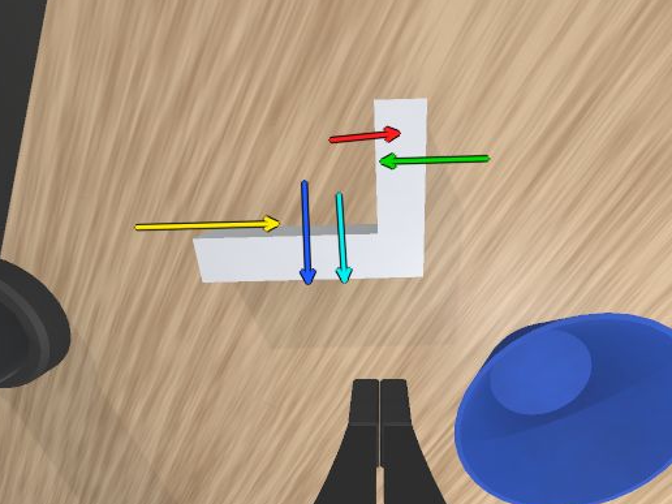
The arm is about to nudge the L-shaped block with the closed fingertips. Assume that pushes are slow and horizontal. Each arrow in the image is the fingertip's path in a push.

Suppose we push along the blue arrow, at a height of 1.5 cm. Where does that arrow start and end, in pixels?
From (304, 182) to (308, 281)

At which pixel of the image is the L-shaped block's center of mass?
(341, 225)

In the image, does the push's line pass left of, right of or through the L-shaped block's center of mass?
Left of it

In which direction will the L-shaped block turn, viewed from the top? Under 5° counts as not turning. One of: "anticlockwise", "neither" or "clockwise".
anticlockwise
